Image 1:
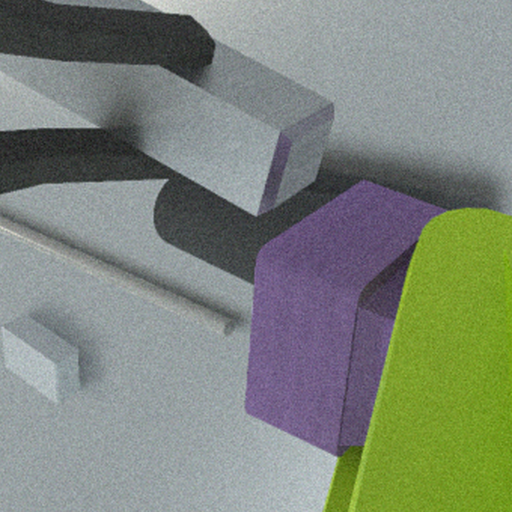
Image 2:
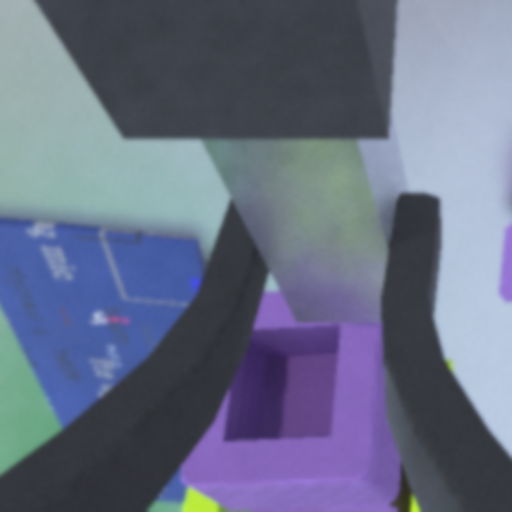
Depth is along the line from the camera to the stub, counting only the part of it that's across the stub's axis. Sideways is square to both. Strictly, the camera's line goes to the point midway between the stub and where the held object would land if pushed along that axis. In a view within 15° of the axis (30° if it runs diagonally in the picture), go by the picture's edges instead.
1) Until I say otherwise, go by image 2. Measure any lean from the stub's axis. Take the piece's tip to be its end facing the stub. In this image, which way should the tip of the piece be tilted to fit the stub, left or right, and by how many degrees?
Right, 8 degrees

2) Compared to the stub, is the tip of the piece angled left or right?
Left.

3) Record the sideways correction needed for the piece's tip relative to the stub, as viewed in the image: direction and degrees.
Right, 8°

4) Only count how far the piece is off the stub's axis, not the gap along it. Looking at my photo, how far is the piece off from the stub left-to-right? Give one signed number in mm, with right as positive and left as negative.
-13.3 mm

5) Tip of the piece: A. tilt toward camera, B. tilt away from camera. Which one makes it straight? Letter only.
A

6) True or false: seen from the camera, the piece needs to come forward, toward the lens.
False
